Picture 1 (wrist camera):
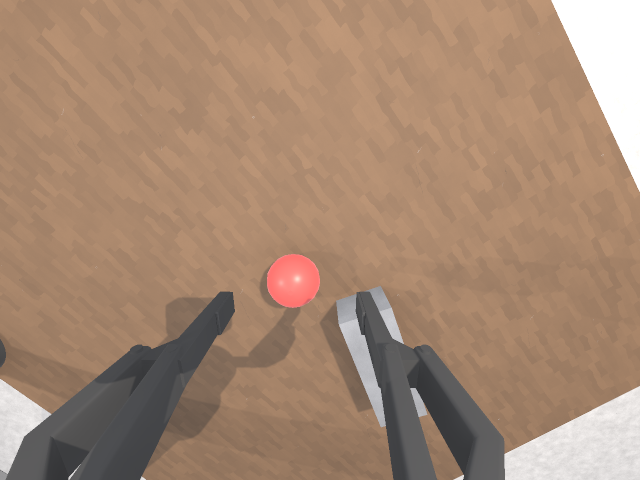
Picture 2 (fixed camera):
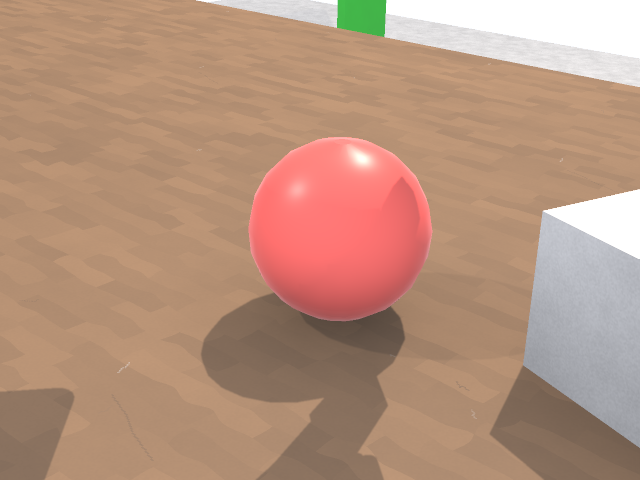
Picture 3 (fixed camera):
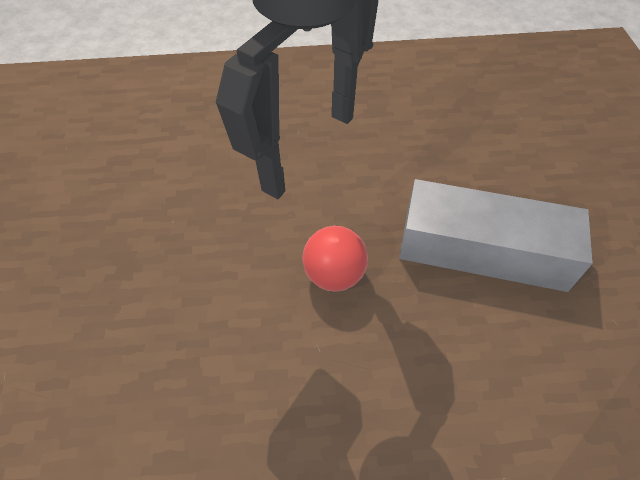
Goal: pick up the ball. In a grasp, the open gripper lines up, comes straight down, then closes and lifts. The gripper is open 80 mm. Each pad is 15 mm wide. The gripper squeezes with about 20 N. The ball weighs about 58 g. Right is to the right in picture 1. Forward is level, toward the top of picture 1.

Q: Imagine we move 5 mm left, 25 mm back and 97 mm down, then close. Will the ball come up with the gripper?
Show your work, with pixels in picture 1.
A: Open fingertips: (262, 275) and (338, 275)
Their height above the table: 33 mm
Way in: clear.
The fingers overlap it by 24 mm from their tips.
Width at the pads: 55 mm
Once gripped, the pads press on it about 15° from head-on.
Weight: about 58 g
Center of mass: (293, 280), 8 mm horizontally from the middle of where it's gripped
The pads can hold that.
Answer: Yes

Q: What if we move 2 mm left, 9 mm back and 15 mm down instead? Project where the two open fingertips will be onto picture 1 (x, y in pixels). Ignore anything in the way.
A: (239, 302) and (349, 302)

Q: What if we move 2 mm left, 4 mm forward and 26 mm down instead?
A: (242, 279) and (349, 279)

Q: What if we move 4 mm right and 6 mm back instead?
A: (241, 309) and (362, 309)

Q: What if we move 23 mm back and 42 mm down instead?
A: (253, 300) and (348, 300)

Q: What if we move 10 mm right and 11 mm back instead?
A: (250, 316) and (370, 316)

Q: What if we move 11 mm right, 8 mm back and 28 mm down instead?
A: (261, 291) and (365, 291)

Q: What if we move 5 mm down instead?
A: (236, 297) and (354, 297)
